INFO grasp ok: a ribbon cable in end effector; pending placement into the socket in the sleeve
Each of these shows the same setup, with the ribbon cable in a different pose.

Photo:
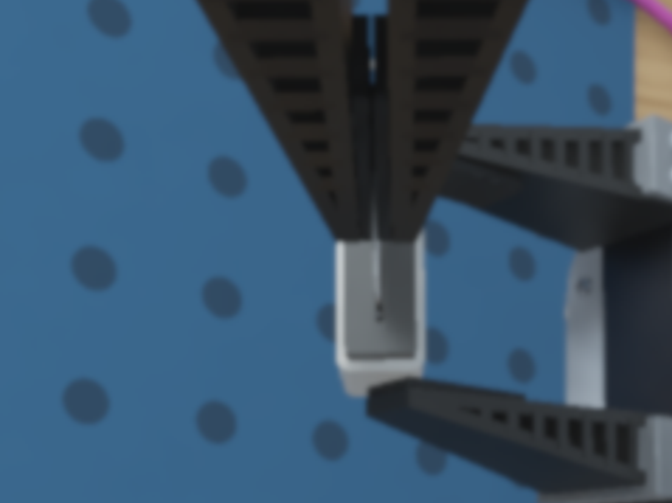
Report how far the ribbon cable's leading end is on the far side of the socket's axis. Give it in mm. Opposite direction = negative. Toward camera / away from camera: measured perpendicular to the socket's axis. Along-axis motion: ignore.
-0.2
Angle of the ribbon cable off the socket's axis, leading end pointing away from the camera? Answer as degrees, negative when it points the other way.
0
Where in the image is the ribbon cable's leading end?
[379, 241]
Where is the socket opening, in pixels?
[379, 244]

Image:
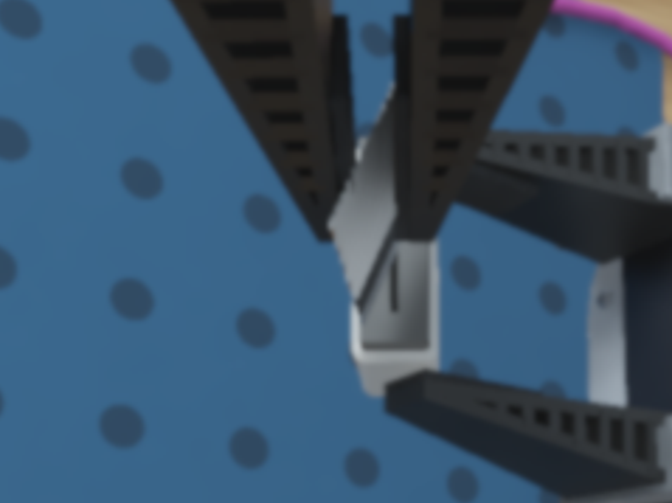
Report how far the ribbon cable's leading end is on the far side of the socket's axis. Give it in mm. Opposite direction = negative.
-6.2
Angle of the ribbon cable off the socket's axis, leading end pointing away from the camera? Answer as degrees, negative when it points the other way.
-5
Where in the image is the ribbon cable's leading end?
[392, 256]
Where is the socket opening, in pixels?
[393, 238]

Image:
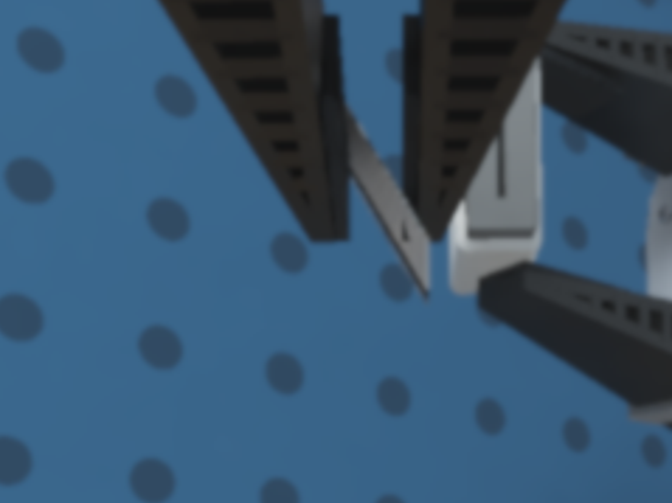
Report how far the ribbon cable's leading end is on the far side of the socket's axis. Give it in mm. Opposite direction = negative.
-25.7
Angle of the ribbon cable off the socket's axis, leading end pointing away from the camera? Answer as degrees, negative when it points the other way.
3
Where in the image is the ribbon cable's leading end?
[388, 239]
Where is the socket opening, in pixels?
[501, 123]

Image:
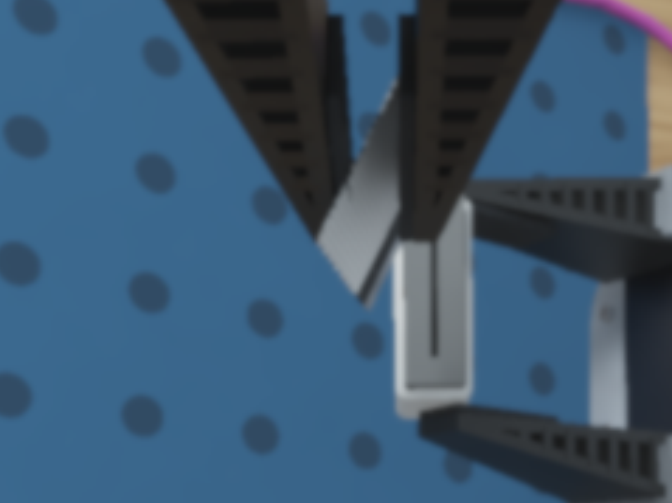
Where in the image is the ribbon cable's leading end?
[401, 241]
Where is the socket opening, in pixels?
[434, 288]

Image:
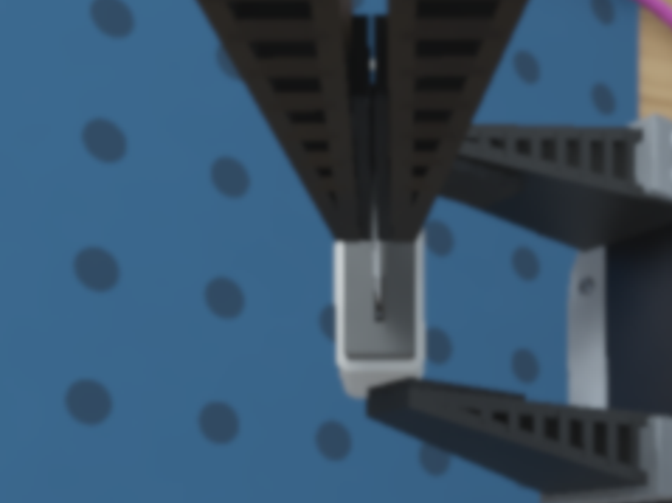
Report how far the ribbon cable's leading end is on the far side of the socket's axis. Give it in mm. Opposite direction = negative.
0.0
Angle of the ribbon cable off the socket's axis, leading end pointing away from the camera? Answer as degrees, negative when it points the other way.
0
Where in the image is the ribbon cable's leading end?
[379, 241]
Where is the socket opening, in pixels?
[379, 244]

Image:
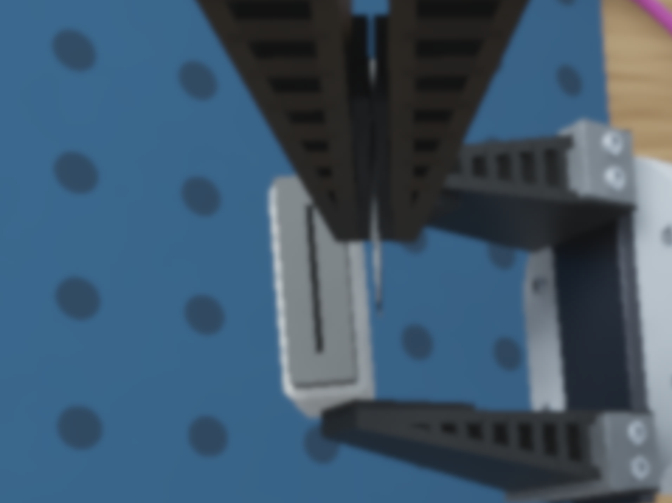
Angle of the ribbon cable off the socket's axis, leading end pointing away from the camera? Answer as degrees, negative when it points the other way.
-1
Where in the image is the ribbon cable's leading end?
[379, 241]
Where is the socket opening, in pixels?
[314, 278]

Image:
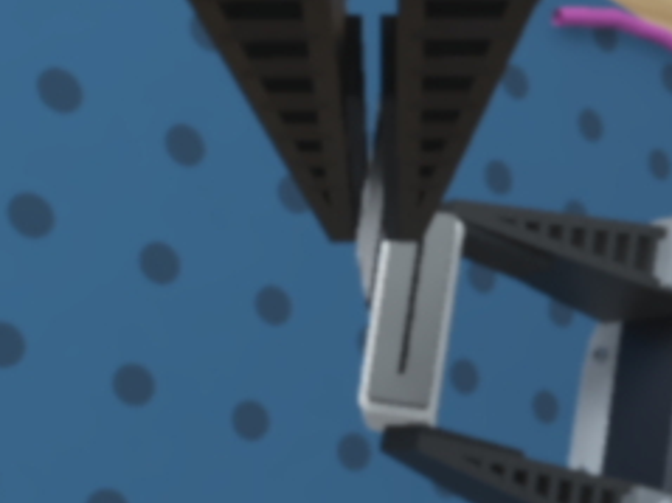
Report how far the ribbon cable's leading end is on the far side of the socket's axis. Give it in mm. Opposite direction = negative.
4.5
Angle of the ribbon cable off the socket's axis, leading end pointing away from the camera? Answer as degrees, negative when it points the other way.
0
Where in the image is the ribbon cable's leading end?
[381, 240]
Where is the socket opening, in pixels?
[411, 306]

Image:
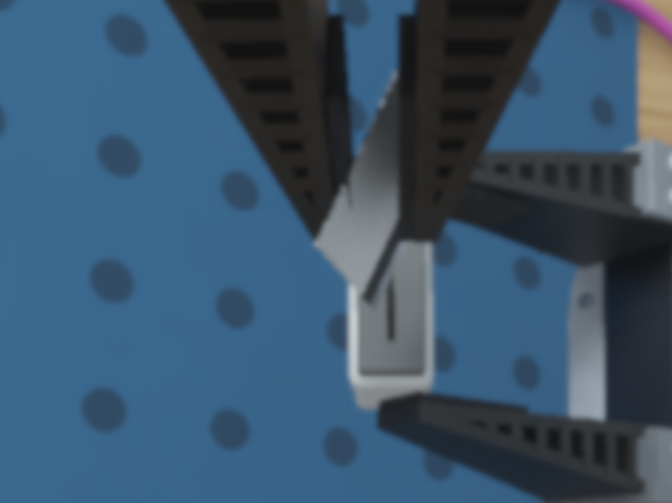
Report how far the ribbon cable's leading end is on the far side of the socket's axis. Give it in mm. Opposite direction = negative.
0.8
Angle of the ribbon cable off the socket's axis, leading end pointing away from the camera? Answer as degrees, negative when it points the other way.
0
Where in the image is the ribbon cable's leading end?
[407, 239]
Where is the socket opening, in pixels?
[390, 267]
